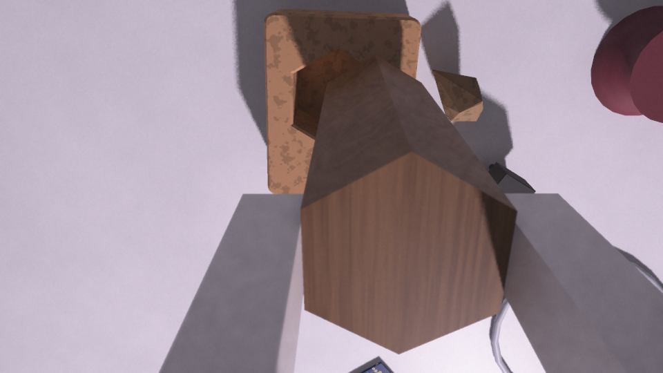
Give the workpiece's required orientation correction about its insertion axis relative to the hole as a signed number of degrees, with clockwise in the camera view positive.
3°
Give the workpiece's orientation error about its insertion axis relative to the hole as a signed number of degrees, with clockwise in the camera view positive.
-3°
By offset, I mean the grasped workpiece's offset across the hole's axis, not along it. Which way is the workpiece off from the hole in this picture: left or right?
right
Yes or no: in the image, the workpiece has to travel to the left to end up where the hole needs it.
Yes
